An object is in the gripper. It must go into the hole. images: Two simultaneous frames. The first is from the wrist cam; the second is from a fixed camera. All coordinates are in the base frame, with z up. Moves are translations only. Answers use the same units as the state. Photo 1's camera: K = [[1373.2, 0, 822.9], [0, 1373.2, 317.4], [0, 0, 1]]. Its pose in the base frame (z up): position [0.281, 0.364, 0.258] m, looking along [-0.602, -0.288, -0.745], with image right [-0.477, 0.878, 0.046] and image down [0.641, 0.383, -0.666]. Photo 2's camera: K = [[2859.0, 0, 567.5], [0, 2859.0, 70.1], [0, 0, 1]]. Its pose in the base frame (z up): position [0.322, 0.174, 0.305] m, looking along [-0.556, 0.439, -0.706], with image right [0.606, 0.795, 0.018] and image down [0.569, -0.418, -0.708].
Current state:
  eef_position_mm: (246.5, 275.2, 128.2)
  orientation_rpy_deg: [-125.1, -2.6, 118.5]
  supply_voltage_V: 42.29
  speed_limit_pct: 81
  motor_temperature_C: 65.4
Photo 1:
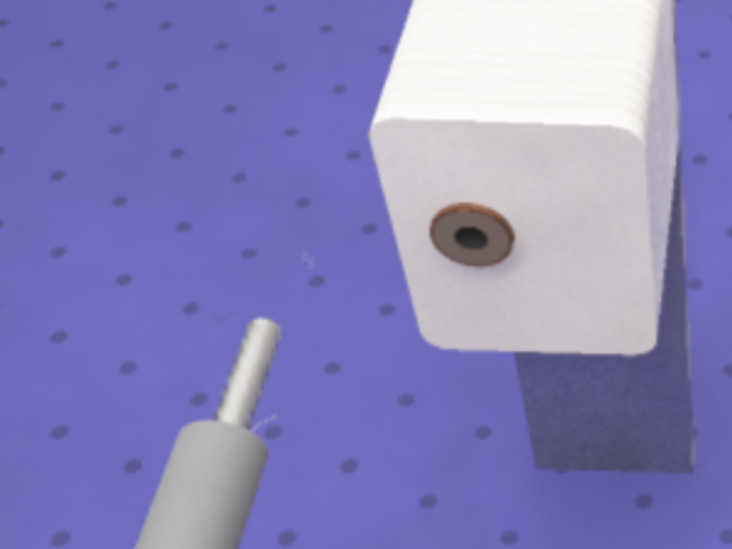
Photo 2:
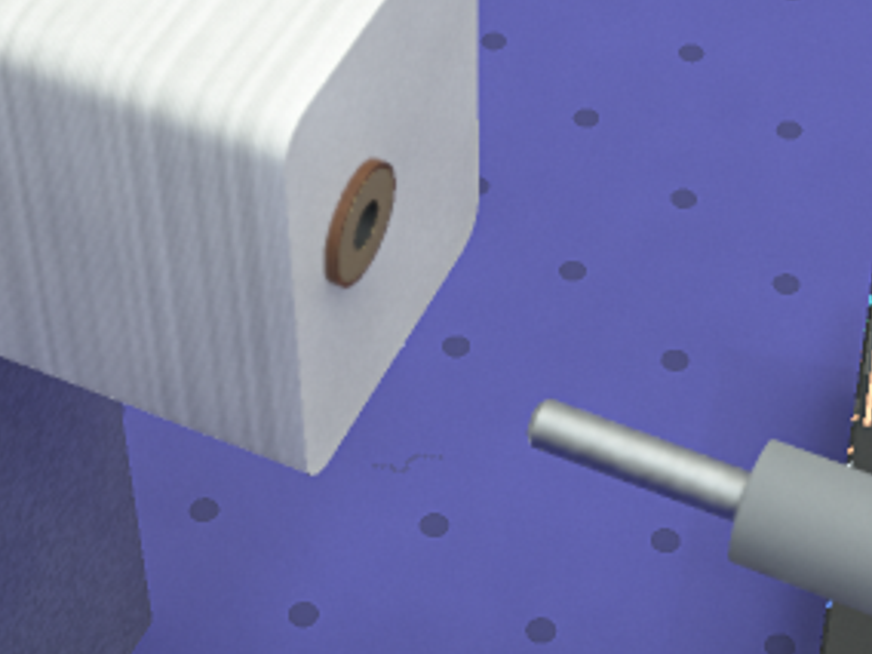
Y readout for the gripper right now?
275.2
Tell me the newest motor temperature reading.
65.4 C
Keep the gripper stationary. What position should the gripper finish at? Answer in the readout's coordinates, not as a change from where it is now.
(246.5, 275.2, 128.2)
